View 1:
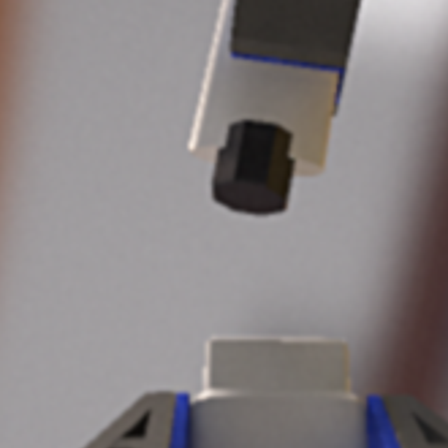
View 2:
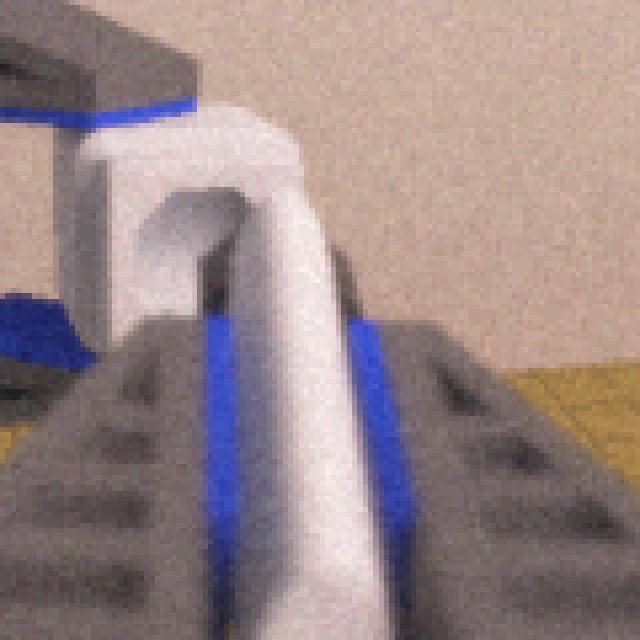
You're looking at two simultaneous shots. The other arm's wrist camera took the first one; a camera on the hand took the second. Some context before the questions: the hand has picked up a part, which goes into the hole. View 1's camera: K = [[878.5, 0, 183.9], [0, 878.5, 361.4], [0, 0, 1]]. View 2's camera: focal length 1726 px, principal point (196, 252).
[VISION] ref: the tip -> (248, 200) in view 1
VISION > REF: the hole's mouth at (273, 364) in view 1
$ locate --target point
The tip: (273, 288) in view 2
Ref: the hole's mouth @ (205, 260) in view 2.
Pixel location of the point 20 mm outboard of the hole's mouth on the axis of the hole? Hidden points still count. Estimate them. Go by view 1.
(271, 214)
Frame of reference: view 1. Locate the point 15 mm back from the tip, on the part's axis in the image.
(269, 91)
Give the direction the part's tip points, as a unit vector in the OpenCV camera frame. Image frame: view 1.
[-0.19, 0.96, -0.20]
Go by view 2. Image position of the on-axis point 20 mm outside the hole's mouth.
(264, 323)
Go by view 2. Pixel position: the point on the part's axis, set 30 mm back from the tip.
(297, 532)
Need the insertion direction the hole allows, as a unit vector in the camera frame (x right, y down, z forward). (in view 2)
[-0.19, -0.20, 0.96]
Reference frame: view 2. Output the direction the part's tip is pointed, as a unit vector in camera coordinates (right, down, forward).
[0.00, -0.36, 0.93]
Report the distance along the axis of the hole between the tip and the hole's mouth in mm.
22.2 mm
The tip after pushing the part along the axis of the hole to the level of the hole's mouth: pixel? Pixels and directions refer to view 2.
(206, 223)
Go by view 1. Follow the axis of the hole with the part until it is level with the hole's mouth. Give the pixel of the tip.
(248, 364)
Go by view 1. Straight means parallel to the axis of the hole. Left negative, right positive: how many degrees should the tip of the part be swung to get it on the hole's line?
10°
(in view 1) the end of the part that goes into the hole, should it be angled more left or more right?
right
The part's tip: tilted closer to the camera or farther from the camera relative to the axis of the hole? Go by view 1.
Farther
